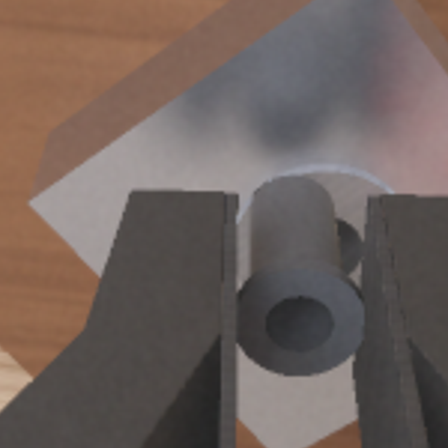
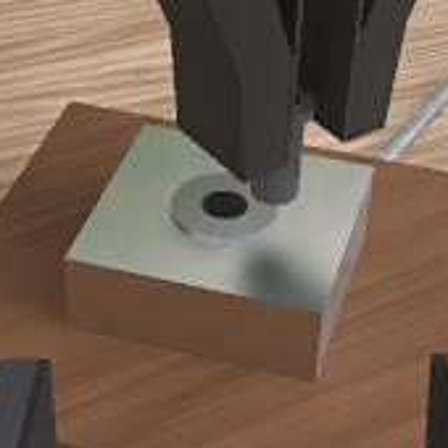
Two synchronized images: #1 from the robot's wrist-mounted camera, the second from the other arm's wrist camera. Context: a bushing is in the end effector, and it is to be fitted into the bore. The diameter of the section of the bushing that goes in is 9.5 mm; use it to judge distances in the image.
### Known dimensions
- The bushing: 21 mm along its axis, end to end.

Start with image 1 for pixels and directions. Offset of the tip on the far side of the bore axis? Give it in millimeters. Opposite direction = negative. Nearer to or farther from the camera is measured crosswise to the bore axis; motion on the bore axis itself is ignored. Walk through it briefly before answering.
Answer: Image 1: tip at (292, 212), bore at (323, 250)
Image 2: tip at (274, 190), bore at (224, 204)
Let g be the gap along the axis, d the offset away from image 1's camera, and s the offset to the right in image 1
s ≈ -3.2 mm
In image 1 it looks -4.6 mm out along the axis: 0.54 g + 0.84 d + 0.02 s = -4.6
In image 2 it looks 3.2 mm out along the axis: 0.79 g + 0.44 d - 0.42 s = 3.2
Solving: g = 8.3 mm, d = -10.8 mm
=> -10.8
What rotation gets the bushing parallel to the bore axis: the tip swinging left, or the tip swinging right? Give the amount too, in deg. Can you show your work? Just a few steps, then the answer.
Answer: Tip at (292, 212)
20 mm back along its center line: (299, 317)
If it were straight, that would be at (299, 317)
The difference has a component of 0.0 px right
At about 10.29 px/mm, that's 0.0 / 10.29 = 0.0 mm
Its rear end leans asin(0.0 / 20) = 0° that way
=> 0°
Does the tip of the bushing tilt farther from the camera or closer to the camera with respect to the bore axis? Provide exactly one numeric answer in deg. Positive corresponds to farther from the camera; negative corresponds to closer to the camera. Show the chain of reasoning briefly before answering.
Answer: If it were straight, the bushing would be seen about 31° from end-on
It's seen about 31° from end-on
Its rear end leans 31 - 31 = 0°
=> 0
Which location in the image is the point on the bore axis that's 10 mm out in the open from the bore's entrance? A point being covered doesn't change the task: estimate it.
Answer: (328, 297)
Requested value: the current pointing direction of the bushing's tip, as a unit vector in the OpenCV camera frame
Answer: [0.05, -0.51, 0.86]
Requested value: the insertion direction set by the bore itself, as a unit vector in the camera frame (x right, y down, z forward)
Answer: [0.05, -0.51, 0.86]
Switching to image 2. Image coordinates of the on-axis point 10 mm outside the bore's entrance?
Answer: (226, 165)
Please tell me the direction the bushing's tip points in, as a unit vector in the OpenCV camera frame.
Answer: [-0.01, 0.75, 0.66]
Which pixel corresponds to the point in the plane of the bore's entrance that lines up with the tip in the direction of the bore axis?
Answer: (271, 223)
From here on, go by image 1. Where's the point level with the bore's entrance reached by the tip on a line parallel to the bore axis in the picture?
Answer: (289, 176)
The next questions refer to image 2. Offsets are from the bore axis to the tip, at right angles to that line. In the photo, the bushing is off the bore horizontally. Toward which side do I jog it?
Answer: The left side
